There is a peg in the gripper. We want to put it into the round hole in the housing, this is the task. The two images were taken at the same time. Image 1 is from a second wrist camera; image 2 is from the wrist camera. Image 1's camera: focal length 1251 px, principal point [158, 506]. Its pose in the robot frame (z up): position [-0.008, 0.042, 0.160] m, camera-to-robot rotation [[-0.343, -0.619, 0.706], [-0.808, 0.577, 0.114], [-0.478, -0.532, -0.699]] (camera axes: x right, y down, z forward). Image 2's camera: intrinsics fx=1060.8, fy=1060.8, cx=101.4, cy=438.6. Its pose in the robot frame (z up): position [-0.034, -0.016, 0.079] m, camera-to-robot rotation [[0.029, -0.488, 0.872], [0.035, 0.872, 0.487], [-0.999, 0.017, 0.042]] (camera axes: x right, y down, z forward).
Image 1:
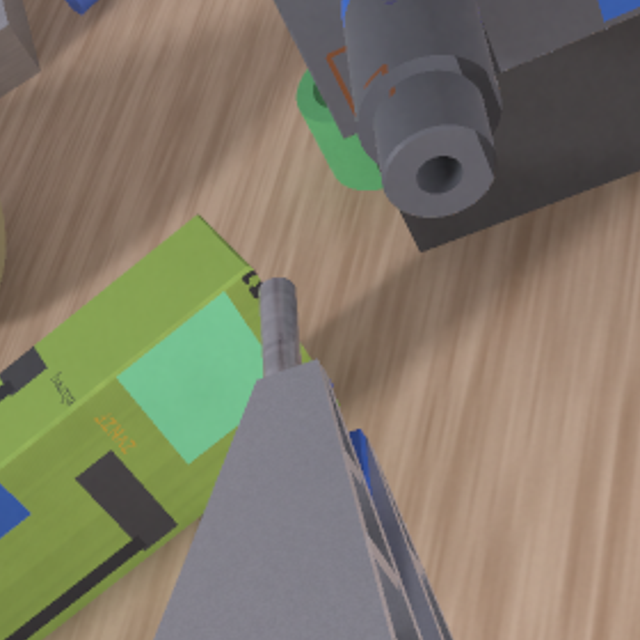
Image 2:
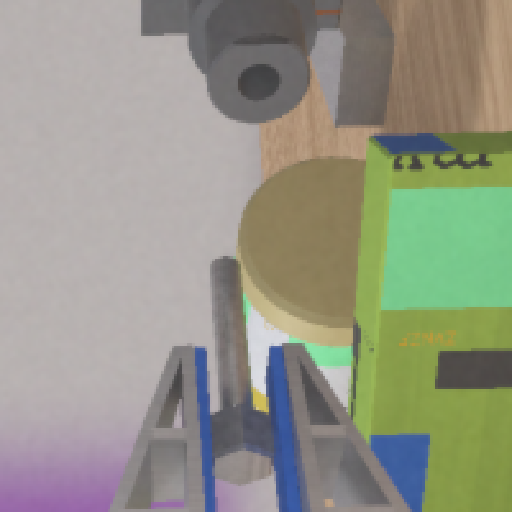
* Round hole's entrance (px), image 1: [439, 175]
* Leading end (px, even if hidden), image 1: [277, 288]
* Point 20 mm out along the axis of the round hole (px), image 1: [463, 297]
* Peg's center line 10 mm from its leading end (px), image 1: [281, 353]
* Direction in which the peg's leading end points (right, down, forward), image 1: [0.01, -0.80, 0.60]
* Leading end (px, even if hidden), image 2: [224, 265]
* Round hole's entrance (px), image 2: [258, 82]
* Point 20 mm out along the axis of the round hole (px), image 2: [272, 186]
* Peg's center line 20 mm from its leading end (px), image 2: [234, 379]
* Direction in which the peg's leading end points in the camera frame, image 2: [0.01, -0.80, 0.60]
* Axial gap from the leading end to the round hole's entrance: 12.8 mm
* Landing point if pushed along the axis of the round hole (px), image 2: [219, 201]
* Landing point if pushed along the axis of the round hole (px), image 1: [272, 212]
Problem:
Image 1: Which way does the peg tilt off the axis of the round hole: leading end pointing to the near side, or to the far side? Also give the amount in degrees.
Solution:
0°
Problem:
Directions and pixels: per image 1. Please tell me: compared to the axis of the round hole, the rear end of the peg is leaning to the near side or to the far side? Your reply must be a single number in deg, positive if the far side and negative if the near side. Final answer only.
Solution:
0
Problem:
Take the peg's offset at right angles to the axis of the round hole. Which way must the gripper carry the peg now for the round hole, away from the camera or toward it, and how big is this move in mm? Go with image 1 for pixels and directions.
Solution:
Toward the camera, 1.3 mm.
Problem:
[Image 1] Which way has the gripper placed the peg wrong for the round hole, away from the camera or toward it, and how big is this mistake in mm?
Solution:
Away from the camera, 1.3 mm.
